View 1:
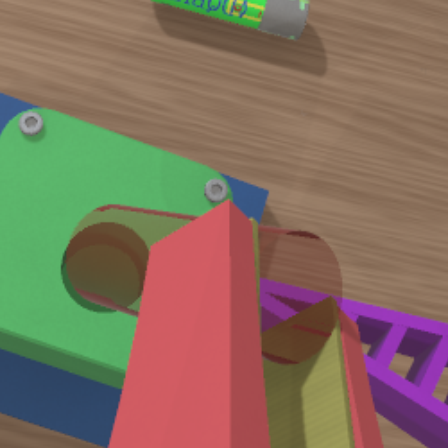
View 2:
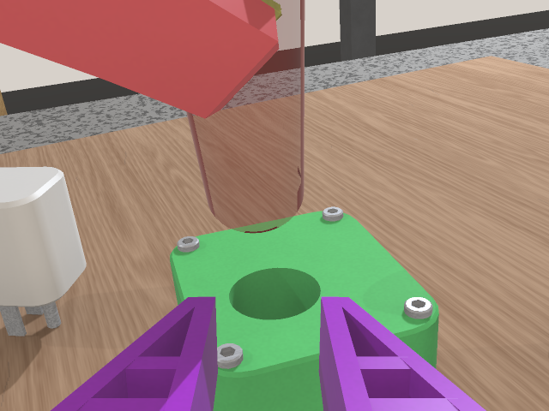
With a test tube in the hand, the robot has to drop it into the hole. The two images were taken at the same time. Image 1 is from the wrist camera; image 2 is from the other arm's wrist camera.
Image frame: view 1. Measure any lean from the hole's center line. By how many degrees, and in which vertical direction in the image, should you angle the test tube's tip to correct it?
15° down

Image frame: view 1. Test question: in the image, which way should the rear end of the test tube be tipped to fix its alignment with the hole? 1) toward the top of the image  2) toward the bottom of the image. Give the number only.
1

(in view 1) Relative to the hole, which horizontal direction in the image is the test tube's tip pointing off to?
Left

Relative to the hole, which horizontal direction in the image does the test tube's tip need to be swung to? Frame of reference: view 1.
Right

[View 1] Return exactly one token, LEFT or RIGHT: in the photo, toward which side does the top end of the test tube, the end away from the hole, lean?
RIGHT

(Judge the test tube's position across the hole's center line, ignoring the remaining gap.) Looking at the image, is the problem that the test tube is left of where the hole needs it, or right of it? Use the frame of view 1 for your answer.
It's left of it.

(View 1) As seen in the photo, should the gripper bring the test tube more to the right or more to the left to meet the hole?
It should bring it more to the right.

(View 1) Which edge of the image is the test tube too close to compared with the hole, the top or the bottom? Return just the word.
bottom

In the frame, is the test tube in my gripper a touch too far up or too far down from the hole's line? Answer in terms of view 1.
down

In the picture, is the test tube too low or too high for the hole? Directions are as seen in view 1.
It's too low in the picture.
